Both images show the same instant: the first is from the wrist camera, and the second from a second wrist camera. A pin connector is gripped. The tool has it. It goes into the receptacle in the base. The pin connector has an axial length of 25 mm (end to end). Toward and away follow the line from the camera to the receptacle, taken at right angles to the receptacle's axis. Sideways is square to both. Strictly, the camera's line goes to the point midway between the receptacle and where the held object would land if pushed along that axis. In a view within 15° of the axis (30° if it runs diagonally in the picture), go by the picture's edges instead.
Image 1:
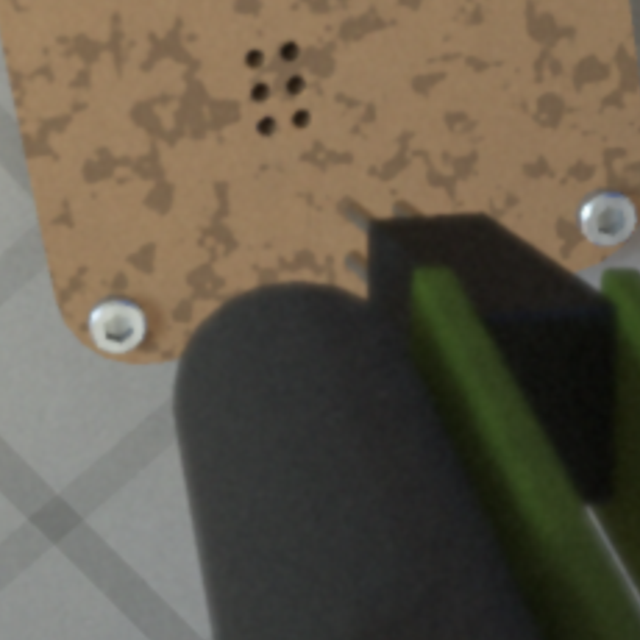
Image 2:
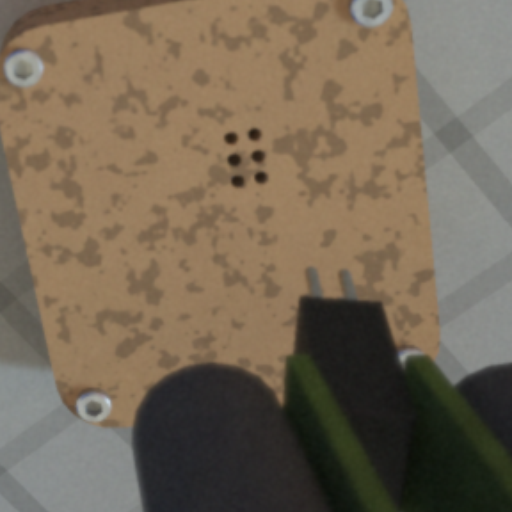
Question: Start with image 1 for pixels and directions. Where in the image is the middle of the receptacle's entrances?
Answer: (279, 89)
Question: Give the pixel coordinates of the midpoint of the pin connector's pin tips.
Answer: (377, 258)
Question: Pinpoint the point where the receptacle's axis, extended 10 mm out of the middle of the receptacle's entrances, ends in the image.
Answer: (305, 124)
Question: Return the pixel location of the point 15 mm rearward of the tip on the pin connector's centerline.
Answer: (470, 340)
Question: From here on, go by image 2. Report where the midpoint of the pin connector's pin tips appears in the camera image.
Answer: (324, 300)
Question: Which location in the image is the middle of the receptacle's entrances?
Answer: (245, 158)
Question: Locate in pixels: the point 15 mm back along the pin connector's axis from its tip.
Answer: (344, 389)
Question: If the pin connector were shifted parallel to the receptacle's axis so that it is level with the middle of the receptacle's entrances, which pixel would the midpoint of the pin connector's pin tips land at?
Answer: (263, 165)
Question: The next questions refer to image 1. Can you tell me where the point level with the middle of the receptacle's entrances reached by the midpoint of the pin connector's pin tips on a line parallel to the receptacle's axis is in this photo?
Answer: (252, 80)
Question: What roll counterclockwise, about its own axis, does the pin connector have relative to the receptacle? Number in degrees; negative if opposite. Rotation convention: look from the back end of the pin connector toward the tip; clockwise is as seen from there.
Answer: -11
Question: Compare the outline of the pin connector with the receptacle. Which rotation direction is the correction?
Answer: Counterclockwise
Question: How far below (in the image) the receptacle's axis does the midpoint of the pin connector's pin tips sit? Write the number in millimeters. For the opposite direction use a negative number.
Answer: -1.0
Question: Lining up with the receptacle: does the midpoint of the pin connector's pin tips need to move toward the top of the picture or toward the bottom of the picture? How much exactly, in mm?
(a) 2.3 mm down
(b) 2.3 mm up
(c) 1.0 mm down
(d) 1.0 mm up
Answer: c
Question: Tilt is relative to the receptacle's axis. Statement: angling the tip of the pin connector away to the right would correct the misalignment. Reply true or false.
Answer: true
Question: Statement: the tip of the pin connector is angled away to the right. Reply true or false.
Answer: false
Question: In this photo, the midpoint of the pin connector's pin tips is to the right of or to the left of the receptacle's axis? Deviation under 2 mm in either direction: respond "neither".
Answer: Left
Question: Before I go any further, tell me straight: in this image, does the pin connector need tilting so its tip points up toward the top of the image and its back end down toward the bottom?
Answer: Yes
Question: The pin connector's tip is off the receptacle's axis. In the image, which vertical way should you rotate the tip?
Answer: Up
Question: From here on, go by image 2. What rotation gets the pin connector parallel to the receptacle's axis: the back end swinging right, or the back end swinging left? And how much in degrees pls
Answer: 7° right
